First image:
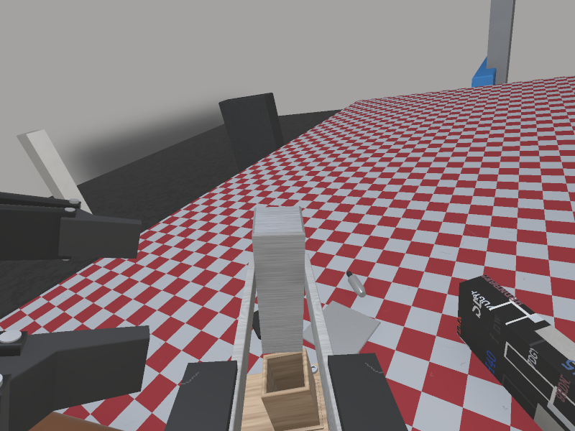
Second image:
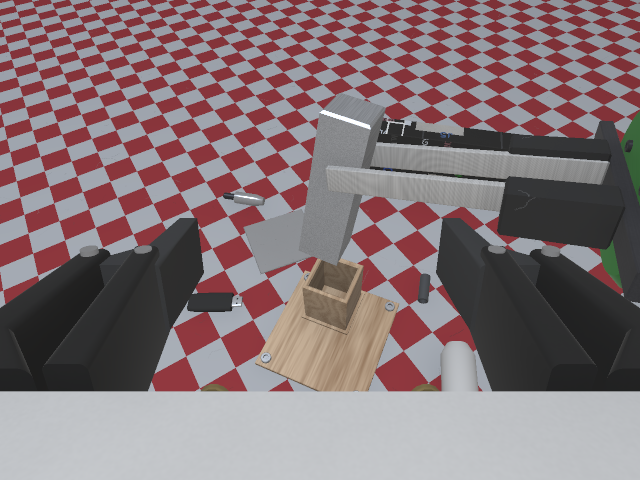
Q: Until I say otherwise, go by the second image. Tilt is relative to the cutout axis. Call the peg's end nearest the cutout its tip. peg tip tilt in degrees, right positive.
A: -9.6
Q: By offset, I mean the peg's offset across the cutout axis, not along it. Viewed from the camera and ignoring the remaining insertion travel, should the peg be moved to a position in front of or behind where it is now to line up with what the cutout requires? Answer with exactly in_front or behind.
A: in_front
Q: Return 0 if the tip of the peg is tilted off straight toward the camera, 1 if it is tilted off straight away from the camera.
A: 0
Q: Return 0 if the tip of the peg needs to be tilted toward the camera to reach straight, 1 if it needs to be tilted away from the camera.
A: 1
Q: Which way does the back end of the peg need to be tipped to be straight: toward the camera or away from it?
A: The back end needs to be tipped toward the camera.
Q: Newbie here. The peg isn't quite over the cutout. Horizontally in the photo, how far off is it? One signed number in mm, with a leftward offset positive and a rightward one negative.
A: +5.1 mm
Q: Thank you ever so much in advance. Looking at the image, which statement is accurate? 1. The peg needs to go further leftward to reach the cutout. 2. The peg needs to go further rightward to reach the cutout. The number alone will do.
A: 2
